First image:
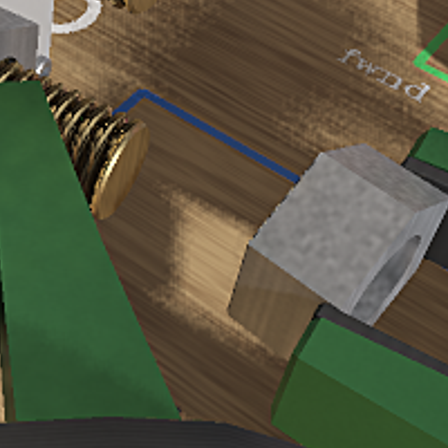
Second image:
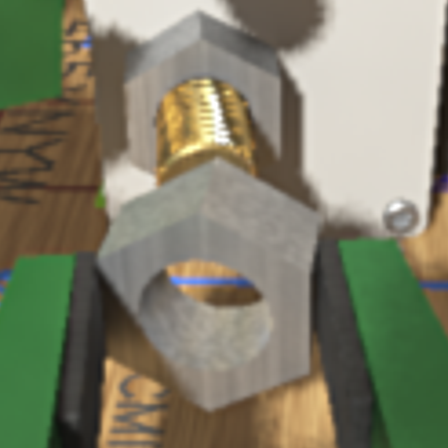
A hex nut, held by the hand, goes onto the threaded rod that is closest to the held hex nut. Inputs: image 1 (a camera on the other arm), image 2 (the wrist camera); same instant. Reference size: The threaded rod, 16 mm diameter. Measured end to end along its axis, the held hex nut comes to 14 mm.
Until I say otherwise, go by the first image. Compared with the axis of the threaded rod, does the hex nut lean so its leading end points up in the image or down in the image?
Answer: up

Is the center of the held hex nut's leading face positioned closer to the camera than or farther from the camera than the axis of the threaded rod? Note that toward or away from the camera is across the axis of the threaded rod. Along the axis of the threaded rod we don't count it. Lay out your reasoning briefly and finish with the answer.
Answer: The first image: leading end at [294, 226], threaded rod at [124, 173]
The second image: leading end at [223, 257], threaded rod at [208, 191]
Let g be the gap along the axis, d the offset away from the first image's camera, and s the offset downward in the first image
s ≈ -3.6 mm
In the first image it looks 23.3 mm out along the axis: 0.97 g + 0.26 d = 23.3
In the second image it looks 1.5 mm across the axis (right is positive): 0.65 d - 0.76 s = 1.5
Solving: g = 24.5 mm, d = -1.9 mm
Final answer: closer

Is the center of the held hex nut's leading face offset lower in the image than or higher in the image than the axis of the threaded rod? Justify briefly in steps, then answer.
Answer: Leading end at [294, 226], threaded rod at [124, 173]
Gap along the axis ≈ 24.6 mm
Pushed straight on, it lands at [132, 149]
Its miss has a component of 25.2 px up in the image
Scale that way ≈ 7.04 px/mm
Offset = 25.2 / 7.04 = 3.6 mm
Final answer: higher

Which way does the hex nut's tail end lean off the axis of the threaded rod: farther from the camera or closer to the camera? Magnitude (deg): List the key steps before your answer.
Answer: If it were straight, the hex nut would be seen about 83° from end-on
It's seen about 76° from end-on
Its tail end leans 83 - 76 = 7° closer to the camera, so its leading end points farther from the camera
Final answer: closer, 7°
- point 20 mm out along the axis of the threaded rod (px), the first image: [252, 236]
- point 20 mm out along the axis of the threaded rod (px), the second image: [212, 263]
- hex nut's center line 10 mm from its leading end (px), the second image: [209, 300]
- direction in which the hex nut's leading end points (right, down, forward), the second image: [0.15, -0.58, 0.80]
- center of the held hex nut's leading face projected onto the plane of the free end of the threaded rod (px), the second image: [216, 168]
